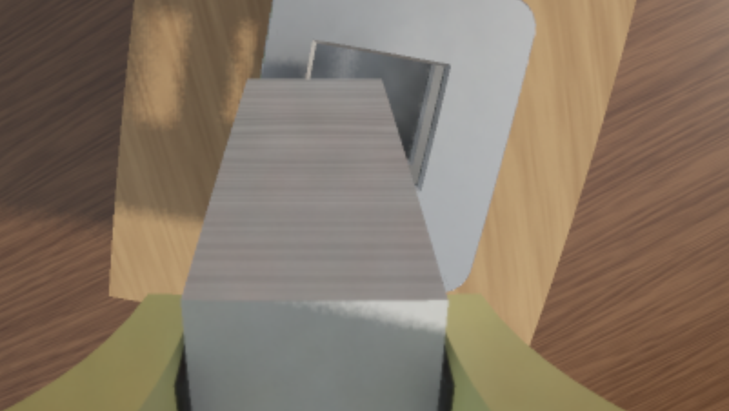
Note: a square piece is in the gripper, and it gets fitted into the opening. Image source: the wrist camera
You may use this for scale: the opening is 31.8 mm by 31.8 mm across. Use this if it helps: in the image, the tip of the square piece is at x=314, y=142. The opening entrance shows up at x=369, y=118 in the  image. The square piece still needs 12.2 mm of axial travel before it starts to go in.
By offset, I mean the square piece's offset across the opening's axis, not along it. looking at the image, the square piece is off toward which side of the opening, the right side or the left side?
the left side
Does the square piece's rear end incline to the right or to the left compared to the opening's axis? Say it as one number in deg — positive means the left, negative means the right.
0
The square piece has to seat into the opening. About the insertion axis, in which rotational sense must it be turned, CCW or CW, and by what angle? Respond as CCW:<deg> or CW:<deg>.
CW:10
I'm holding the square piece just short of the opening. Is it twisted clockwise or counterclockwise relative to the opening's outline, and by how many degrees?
Counterclockwise, 10 degrees.
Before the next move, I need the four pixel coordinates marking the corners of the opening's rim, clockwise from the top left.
x=316, y=44, x=446, y=67, x=418, y=187, x=294, y=167
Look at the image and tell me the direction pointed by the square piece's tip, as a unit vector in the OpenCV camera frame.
[0.00, -0.40, 0.92]
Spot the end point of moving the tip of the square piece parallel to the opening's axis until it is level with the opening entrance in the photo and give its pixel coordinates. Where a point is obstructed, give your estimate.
x=314, y=126
